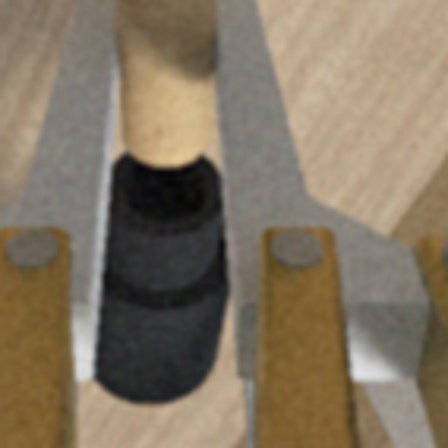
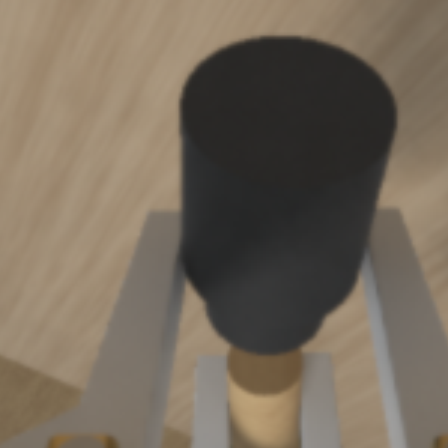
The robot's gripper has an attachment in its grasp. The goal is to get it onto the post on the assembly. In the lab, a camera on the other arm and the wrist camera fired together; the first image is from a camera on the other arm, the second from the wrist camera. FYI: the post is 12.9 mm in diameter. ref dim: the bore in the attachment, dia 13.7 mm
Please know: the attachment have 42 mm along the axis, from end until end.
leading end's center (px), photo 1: [165, 186]
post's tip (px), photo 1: [166, 131]
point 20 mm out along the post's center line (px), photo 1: [166, 217]
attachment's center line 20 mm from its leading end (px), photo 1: [157, 263]
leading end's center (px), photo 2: [265, 302]
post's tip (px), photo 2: [265, 361]
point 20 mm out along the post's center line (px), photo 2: [264, 294]
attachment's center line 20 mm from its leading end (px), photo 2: [274, 223]
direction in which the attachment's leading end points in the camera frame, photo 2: [-0.04, 0.64, 0.77]
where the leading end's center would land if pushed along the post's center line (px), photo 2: [265, 351]
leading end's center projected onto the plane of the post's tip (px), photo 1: [165, 121]
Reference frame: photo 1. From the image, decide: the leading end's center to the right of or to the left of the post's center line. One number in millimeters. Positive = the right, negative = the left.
0
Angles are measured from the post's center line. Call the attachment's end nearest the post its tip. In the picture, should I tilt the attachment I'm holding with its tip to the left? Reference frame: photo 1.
Yes
